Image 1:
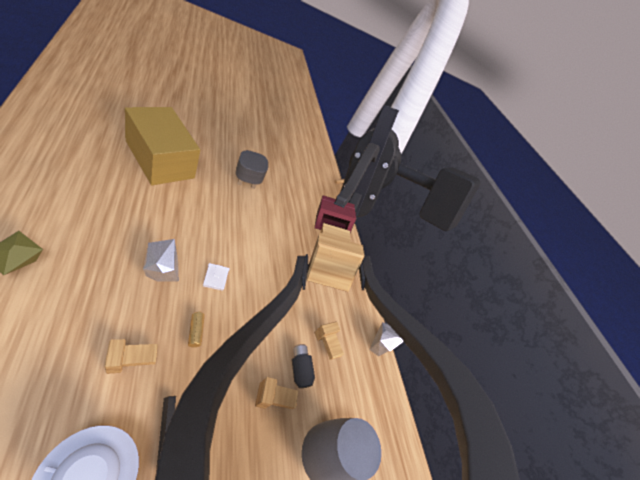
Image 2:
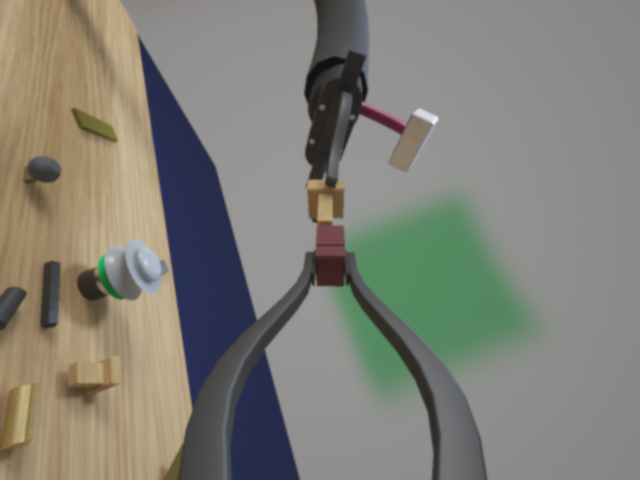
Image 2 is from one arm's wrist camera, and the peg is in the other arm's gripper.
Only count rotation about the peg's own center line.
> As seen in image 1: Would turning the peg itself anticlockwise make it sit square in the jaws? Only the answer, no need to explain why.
yes

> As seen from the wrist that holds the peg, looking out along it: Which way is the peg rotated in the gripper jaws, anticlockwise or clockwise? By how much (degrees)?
clockwise, 18°

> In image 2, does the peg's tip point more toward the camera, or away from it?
toward

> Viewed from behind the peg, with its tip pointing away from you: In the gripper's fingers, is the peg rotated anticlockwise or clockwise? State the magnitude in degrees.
clockwise, 18°

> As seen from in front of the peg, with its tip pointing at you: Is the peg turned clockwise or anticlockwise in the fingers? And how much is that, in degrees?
anticlockwise, 18°
